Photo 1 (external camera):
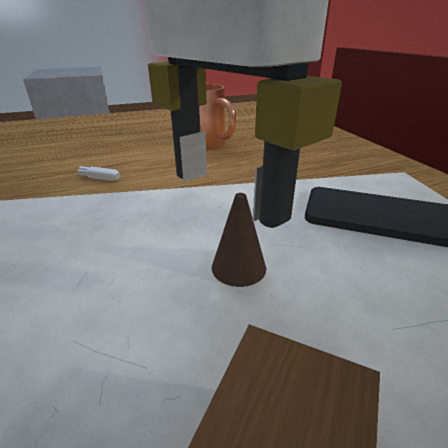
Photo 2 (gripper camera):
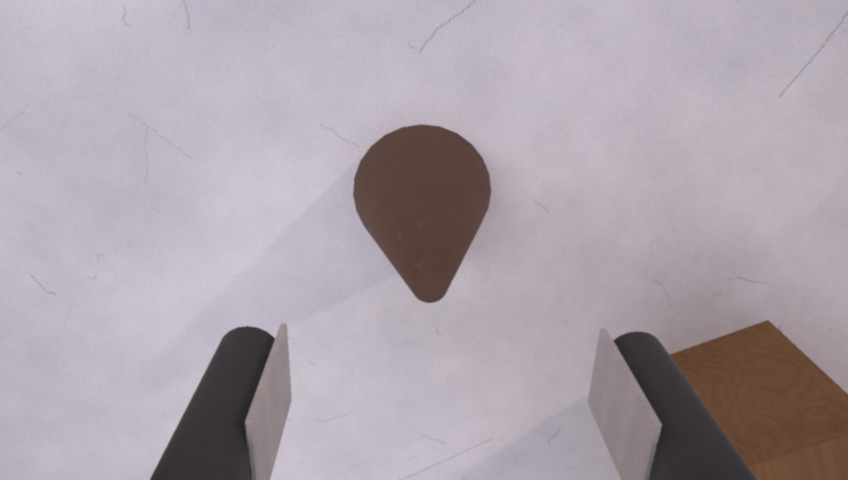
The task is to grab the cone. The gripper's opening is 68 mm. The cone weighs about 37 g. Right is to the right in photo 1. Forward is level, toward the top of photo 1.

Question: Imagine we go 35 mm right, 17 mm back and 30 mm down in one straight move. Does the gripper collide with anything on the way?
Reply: Yes.
